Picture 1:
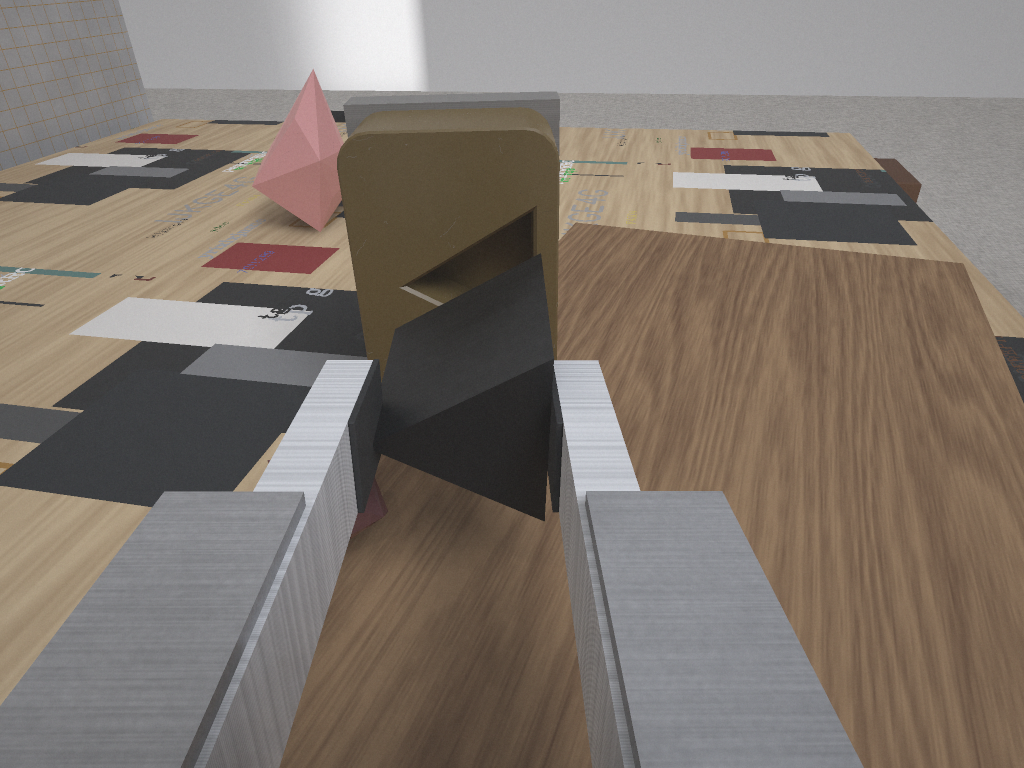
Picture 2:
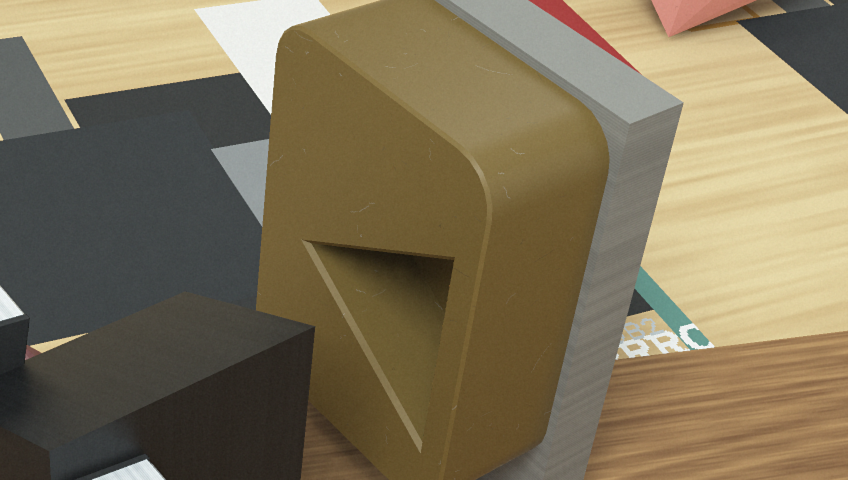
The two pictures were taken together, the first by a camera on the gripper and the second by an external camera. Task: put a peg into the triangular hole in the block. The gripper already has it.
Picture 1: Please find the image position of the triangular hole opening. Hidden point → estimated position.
x=491, y=285
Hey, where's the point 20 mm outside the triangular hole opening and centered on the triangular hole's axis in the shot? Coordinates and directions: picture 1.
x=490, y=315
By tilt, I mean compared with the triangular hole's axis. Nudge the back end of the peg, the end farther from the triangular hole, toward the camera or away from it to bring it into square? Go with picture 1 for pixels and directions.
Toward the camera
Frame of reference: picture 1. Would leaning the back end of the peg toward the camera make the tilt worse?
No
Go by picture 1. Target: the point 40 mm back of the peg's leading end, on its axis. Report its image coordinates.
x=488, y=423
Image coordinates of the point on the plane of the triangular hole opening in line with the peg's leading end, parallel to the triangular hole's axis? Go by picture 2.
x=389, y=318
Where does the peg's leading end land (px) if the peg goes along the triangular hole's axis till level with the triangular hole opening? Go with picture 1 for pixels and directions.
x=491, y=285
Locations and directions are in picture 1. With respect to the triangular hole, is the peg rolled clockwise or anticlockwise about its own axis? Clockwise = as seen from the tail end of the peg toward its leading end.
Clockwise
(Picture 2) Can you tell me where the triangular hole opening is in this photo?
x=389, y=318
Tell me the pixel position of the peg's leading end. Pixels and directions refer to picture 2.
x=264, y=373
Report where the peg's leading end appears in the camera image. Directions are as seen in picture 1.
x=490, y=329
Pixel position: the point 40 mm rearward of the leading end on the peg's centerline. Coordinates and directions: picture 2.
x=60, y=471
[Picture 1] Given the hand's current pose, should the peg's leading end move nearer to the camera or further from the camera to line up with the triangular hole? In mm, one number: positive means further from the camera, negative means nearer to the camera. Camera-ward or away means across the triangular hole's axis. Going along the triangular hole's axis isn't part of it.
0.0
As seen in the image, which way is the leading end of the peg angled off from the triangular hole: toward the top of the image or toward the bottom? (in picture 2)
top
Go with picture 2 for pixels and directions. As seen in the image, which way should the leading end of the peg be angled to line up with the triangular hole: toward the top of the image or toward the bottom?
bottom
